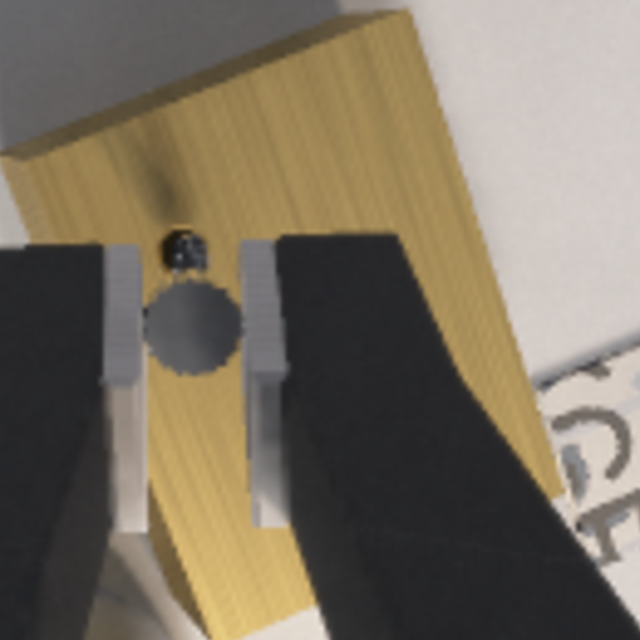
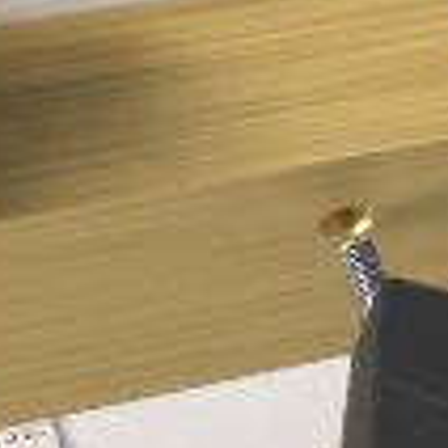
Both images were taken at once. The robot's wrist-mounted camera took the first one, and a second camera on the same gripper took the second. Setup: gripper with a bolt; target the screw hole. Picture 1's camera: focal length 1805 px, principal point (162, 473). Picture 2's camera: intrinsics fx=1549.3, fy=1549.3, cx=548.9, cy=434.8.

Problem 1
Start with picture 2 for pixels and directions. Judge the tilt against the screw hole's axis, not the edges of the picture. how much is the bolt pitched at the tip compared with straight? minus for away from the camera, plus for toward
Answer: -15°
